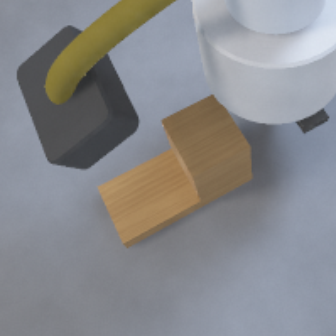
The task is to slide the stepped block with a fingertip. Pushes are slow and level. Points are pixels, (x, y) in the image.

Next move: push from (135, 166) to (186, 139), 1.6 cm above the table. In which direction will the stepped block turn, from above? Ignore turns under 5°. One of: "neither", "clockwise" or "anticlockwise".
clockwise
